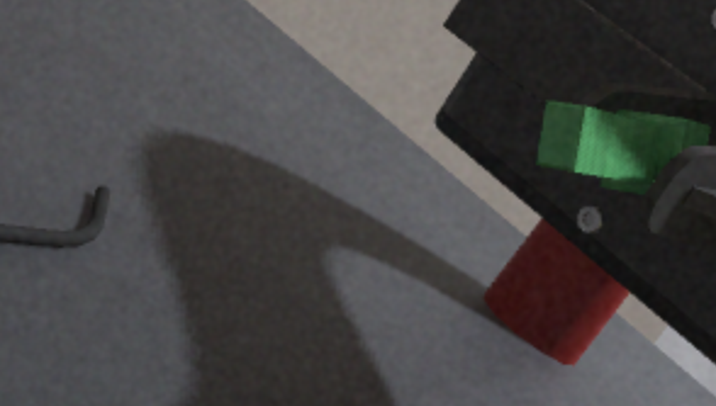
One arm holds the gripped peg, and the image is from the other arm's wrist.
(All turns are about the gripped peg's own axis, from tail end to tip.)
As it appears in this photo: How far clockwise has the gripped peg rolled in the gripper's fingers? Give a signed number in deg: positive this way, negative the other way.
-26
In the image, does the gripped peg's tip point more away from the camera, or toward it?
toward
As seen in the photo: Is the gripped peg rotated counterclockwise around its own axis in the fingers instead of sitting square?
yes
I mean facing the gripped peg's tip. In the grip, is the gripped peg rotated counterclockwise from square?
yes
